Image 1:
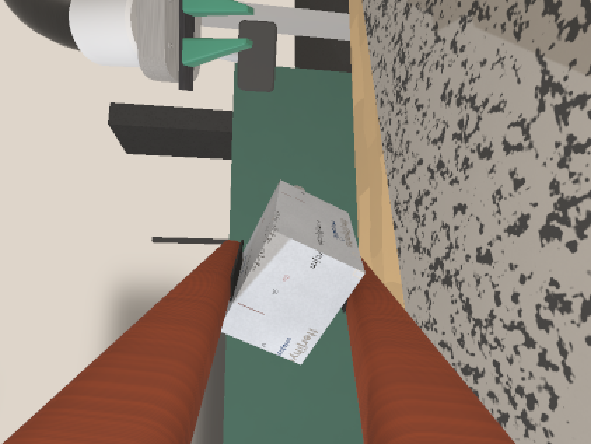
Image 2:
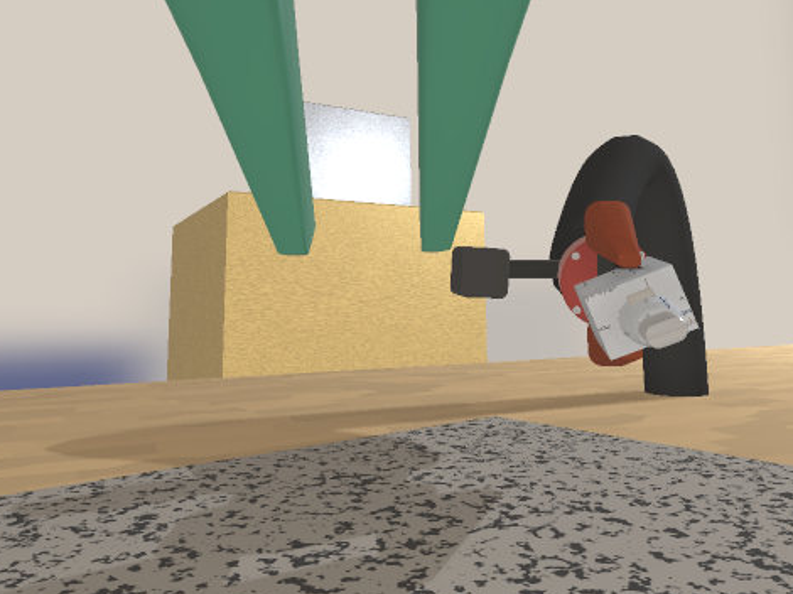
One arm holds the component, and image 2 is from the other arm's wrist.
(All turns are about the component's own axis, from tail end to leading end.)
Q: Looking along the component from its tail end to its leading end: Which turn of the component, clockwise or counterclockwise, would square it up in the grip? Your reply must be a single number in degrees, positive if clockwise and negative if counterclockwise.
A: -21
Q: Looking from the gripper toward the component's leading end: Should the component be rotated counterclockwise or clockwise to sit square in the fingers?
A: Counterclockwise
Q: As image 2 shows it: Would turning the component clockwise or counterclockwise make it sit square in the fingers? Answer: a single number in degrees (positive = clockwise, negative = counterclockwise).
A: 21
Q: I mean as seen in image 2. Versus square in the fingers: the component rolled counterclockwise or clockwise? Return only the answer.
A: Counterclockwise
